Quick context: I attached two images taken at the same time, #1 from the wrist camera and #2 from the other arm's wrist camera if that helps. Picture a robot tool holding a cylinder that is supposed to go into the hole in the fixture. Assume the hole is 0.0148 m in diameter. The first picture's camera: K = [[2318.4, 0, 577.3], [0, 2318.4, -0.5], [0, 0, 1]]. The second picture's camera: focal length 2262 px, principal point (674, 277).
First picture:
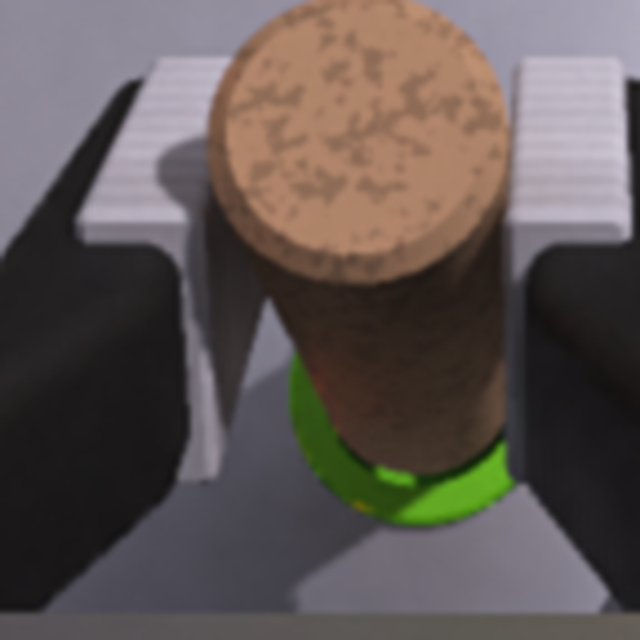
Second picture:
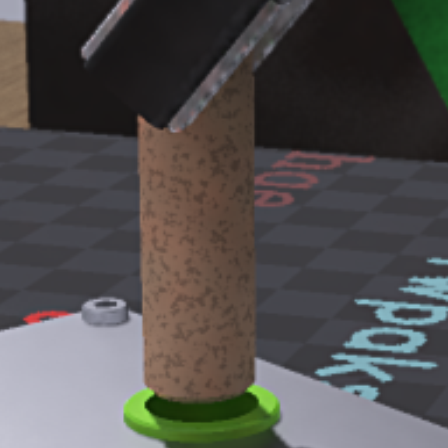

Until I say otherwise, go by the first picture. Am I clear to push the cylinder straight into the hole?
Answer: Yes. It's lined up and straight, so slide it straight in.
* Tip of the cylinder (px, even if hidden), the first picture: (419, 378)
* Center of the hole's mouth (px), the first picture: (421, 386)
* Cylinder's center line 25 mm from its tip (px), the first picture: (401, 310)
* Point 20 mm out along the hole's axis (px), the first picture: (408, 334)
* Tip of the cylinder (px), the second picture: (200, 387)
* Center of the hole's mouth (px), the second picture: (202, 403)
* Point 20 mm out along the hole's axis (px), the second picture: (199, 257)
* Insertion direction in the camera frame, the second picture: [-0.04, 0.96, 0.28]
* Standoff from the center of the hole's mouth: 2 mm
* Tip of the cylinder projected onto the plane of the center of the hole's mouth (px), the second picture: (200, 403)
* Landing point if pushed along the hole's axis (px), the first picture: (420, 384)
